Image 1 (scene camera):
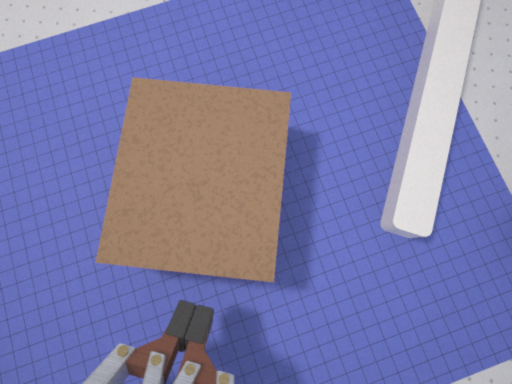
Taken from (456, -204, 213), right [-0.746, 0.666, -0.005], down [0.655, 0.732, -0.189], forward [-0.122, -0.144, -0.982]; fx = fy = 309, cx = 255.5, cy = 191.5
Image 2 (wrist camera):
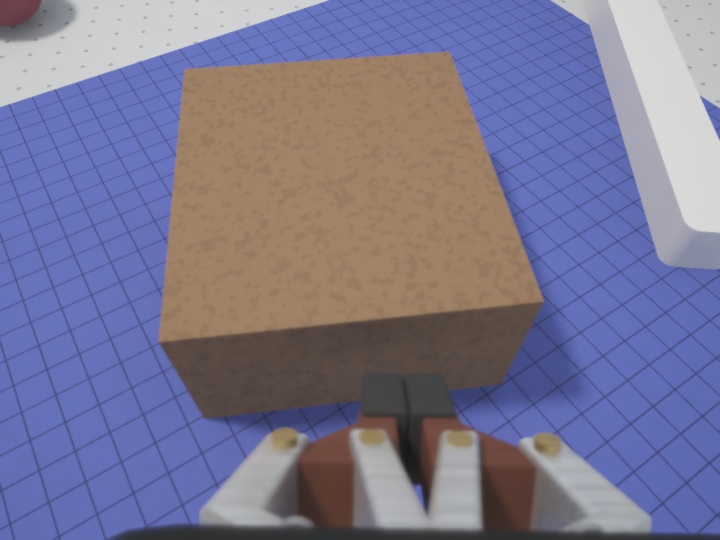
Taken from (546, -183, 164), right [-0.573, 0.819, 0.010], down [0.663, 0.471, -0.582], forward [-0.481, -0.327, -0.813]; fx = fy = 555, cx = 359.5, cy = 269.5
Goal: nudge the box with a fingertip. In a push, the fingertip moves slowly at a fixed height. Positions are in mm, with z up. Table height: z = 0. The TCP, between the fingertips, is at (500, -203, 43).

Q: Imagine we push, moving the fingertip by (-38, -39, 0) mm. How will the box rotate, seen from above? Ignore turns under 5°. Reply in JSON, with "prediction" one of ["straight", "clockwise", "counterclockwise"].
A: {"prediction": "straight"}

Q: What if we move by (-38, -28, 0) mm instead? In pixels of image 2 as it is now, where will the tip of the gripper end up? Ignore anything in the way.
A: (389, 244)
